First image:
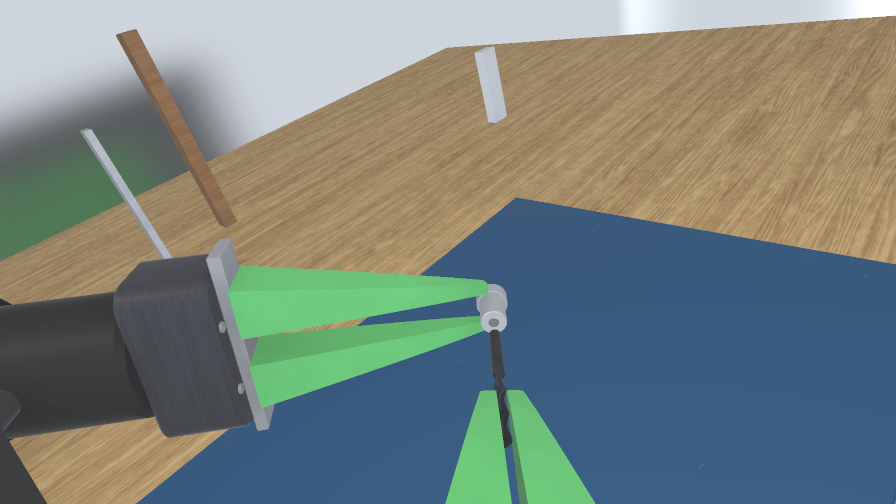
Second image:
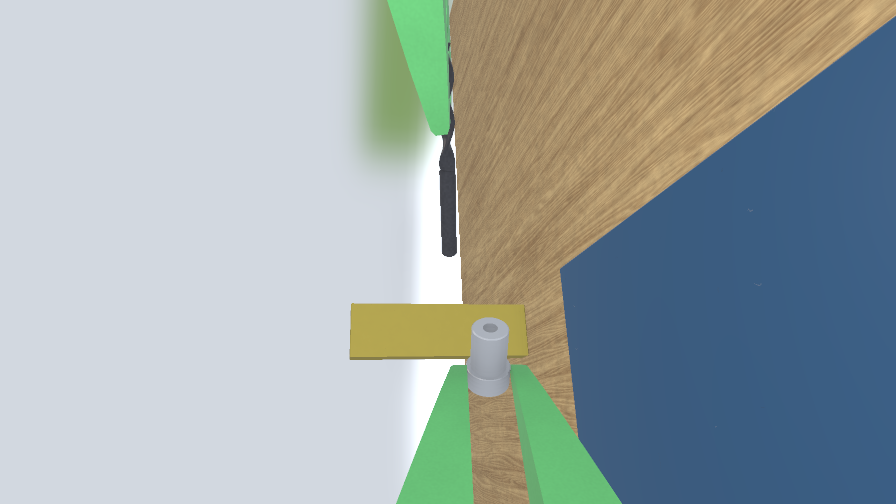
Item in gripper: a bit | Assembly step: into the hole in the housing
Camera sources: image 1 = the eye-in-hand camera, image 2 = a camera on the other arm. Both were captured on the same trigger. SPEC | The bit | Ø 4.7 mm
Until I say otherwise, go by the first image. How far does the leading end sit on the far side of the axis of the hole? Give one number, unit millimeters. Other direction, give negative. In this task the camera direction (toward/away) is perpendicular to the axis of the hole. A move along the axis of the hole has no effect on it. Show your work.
The first image: leading end at (494, 333), hole at (493, 322)
The second image: leading end at (449, 254), hole at (490, 327)
Let g be the gap along the axis, d the offset away from the first image's camera, and s the offset to the right in the first image
s ≈ -0.1 mm
In the first image it looks 4.5 mm out along the axis: 0.56 g + 0.83 d = 4.5
In the second image it looks 21.7 mm out along the axis: 0.8 g + 0.09 d + 0.6 s = 21.7
Solving: g = 28.8 mm, d = -14.0 mm
=> -14.0
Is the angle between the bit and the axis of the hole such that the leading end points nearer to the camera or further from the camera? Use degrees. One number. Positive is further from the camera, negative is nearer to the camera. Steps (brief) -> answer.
Leading end at (494, 333)
50 mm back along its center line: (503, 419)
If it were straight, that would be at (503, 422)
The difference has a component of 3.3 px nearer to the camera
At about 2.31 px/mm, that's 3.3 / 2.31 = 1.4 mm
Its back end leans asin(1.4 / 50) = 2° that way, so its leading end points further from the camera
=> 2
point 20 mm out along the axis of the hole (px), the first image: (496, 348)
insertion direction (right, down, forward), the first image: [0.02, -0.44, 0.90]
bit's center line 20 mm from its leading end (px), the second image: (447, 193)
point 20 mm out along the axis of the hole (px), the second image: (493, 277)
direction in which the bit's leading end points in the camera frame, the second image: [0.02, 0.88, 0.48]
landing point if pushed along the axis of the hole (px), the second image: (448, 328)
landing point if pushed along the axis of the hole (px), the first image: (490, 297)
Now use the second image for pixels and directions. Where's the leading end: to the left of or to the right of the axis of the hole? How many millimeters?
left, 14.0 mm
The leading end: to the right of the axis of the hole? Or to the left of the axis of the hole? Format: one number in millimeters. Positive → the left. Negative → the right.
14.0
